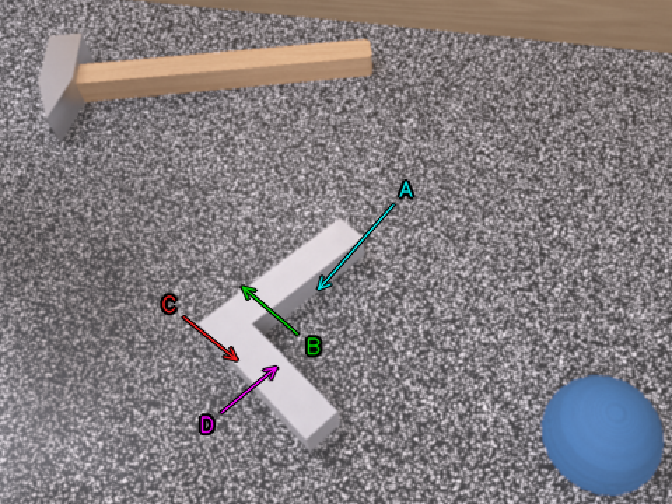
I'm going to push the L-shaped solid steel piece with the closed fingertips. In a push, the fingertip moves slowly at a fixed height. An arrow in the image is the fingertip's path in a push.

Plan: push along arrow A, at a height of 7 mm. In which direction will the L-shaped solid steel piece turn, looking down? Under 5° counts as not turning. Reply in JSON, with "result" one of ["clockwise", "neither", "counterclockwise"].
{"result": "neither"}
